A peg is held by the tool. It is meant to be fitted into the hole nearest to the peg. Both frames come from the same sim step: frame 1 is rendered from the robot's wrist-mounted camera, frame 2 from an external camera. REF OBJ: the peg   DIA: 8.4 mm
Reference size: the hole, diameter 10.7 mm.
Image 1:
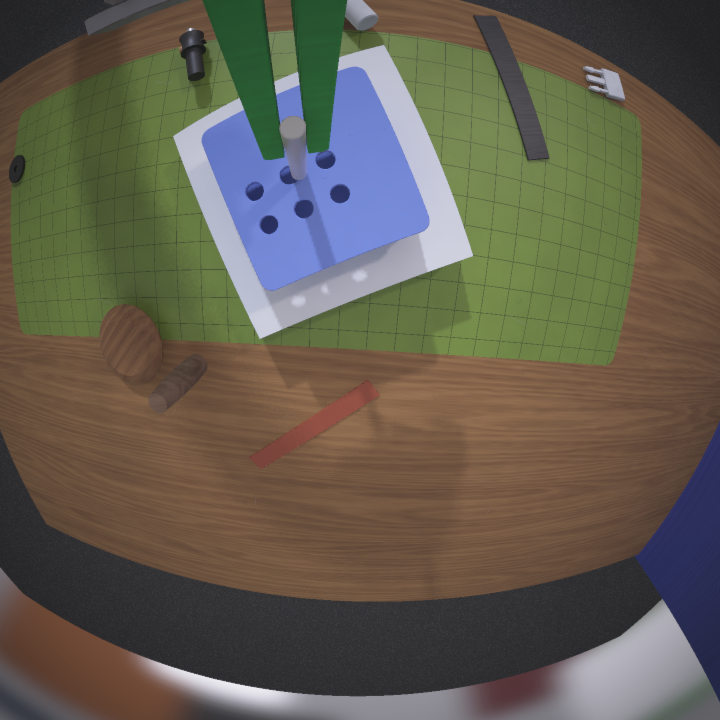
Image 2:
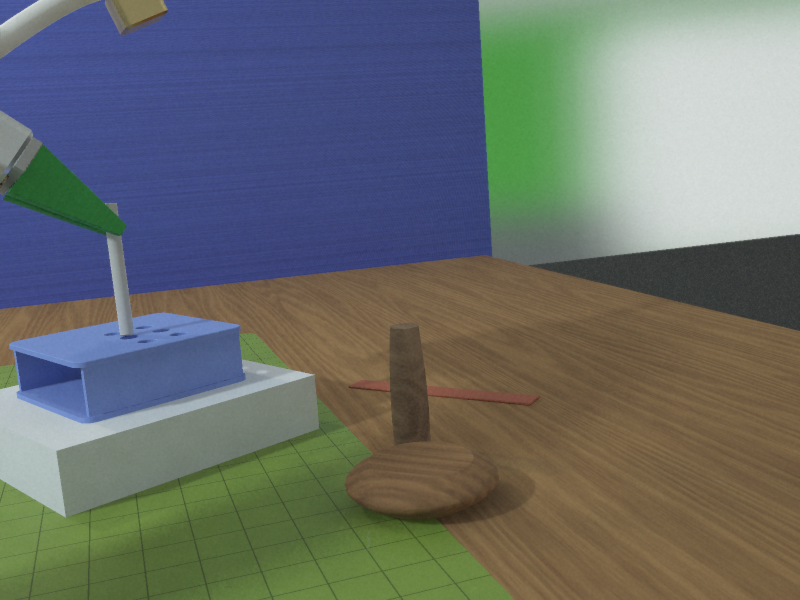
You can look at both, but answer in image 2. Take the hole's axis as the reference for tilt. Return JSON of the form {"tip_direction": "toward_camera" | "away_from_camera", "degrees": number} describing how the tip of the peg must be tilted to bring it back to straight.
{"tip_direction": "away_from_camera", "degrees": 7.2}

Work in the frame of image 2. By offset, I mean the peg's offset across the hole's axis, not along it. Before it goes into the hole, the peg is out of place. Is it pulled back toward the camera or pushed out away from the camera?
Pushed out

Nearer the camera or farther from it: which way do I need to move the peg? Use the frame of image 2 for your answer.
Nearer the camera.

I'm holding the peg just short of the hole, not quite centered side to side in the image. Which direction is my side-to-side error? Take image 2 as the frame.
Leftward.

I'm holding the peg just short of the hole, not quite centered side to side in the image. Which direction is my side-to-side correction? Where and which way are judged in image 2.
Rightward.
